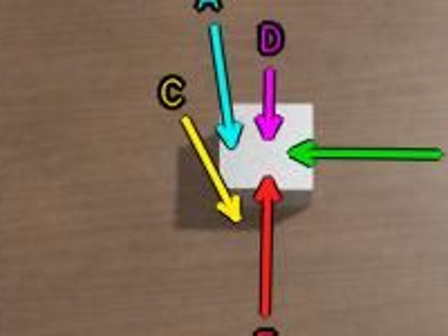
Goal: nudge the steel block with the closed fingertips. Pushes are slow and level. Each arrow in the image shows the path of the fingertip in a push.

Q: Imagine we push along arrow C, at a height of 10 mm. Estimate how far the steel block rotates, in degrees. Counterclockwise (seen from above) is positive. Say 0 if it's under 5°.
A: 24
